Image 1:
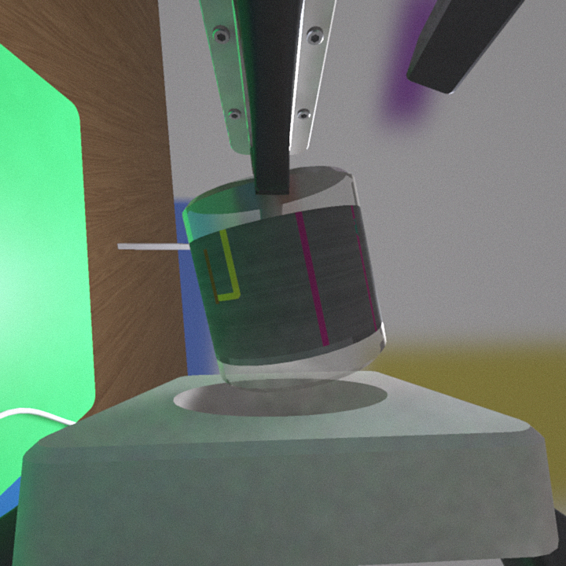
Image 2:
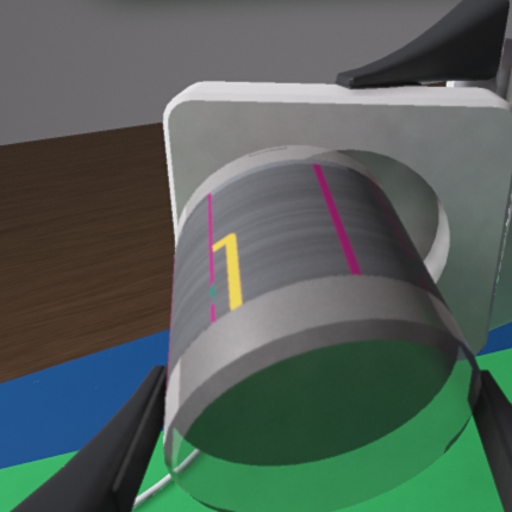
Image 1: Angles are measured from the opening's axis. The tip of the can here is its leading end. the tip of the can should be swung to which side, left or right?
left

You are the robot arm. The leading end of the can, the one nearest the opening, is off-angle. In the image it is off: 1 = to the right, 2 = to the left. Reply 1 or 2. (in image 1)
1

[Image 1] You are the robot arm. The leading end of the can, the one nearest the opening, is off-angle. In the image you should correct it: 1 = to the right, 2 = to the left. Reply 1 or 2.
2

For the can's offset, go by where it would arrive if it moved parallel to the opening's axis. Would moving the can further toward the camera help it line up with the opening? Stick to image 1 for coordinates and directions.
Yes

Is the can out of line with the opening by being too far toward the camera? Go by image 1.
No

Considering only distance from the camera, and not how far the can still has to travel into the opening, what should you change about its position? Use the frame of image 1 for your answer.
Move it closer to the camera

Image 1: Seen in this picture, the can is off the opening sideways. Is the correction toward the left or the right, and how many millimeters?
Toward the left, 6.9 mm

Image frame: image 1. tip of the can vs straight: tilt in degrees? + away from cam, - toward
+13.8°
